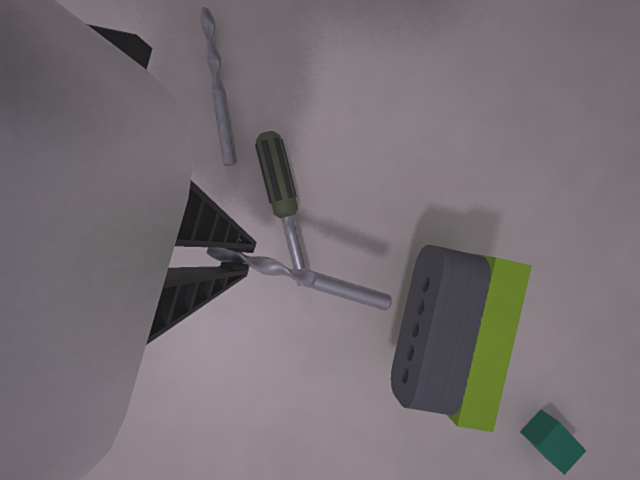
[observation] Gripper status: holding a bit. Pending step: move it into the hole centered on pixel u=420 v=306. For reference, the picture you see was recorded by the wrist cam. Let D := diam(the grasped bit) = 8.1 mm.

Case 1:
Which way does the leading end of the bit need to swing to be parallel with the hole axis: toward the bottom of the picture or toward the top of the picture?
Up

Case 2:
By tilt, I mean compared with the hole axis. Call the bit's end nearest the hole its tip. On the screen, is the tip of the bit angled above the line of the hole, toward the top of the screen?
No

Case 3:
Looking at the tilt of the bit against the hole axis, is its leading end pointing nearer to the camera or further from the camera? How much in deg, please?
Further, 5°

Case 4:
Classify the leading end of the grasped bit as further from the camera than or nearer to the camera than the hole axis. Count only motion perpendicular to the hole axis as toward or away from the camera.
Nearer

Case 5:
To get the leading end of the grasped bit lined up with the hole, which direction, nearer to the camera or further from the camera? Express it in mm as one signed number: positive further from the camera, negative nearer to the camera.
6

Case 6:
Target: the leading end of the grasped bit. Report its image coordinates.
(388, 302)

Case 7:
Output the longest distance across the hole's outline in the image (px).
17 px

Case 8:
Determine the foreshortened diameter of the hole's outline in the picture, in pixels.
7 px

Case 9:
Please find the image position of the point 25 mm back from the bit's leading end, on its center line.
(341, 288)

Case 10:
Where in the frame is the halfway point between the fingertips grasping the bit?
(245, 257)

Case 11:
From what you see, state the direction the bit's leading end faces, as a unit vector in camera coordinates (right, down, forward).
[0.93, 0.31, 0.21]

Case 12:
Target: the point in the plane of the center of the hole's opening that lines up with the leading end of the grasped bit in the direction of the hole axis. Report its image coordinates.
(424, 310)

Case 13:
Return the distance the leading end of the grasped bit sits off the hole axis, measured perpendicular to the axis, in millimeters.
6 mm
